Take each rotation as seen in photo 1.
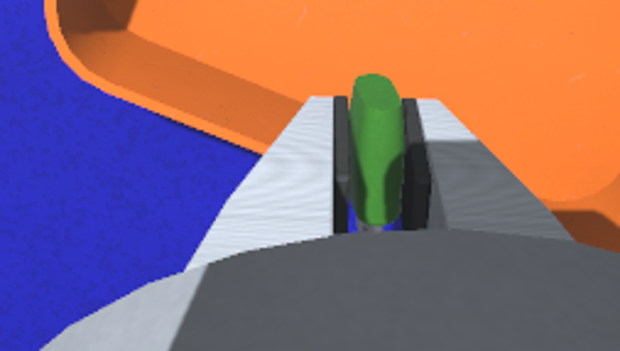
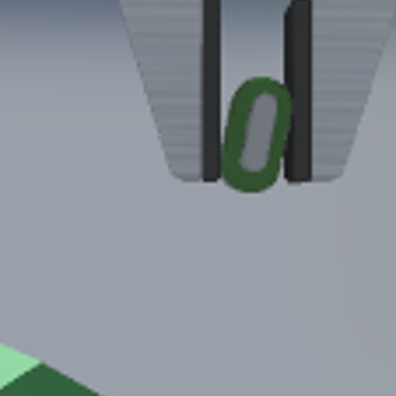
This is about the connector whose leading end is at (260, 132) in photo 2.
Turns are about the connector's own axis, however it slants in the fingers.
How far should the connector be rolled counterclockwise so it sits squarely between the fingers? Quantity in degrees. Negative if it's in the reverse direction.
-11

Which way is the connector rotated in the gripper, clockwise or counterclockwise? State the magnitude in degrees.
11 degrees counterclockwise
